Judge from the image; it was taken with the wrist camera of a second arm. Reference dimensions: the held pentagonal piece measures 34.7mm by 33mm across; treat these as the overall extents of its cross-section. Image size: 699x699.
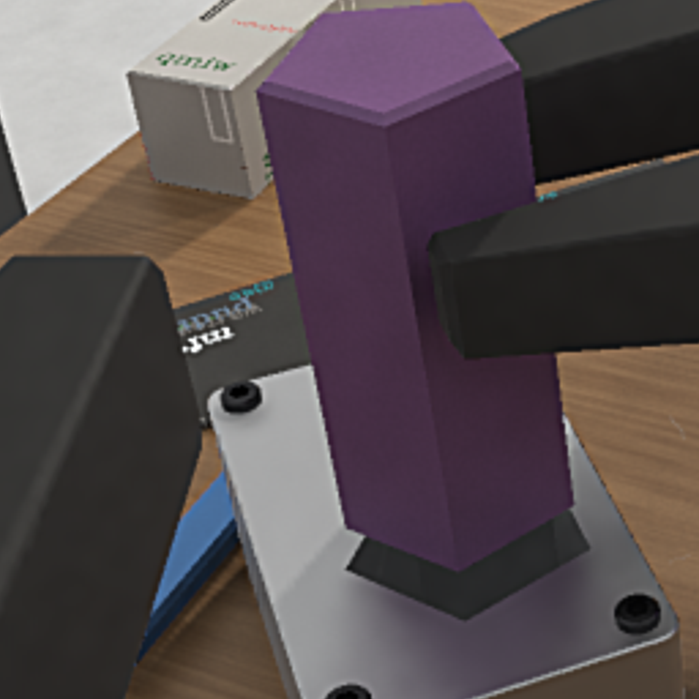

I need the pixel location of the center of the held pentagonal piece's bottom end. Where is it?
[462, 499]
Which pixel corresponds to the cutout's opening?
[470, 532]
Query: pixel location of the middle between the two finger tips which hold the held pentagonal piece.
[400, 226]
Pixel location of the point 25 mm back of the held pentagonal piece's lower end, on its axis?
[441, 369]
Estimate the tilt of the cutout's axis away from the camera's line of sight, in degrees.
49°
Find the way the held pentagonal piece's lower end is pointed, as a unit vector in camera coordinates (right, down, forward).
[0.03, 0.83, 0.56]
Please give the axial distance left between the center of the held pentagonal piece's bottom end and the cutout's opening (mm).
3.0 mm
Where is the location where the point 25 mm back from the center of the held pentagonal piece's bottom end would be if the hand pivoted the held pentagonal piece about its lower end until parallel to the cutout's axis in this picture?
[441, 370]
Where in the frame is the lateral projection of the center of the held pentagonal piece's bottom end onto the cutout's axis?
[467, 518]
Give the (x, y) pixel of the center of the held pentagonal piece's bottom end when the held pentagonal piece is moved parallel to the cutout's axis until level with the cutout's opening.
[464, 513]
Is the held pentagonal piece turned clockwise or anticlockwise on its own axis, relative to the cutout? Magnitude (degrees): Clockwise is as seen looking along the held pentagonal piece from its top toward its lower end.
anticlockwise, 1°
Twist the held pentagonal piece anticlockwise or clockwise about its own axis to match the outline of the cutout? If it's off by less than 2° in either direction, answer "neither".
neither
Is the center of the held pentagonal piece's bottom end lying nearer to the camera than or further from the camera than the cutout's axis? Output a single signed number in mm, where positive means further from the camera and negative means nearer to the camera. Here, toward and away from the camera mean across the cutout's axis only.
4.7
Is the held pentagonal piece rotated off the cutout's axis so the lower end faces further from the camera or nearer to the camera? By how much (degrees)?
nearer, 1°
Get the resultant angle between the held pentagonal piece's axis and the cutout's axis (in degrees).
1°
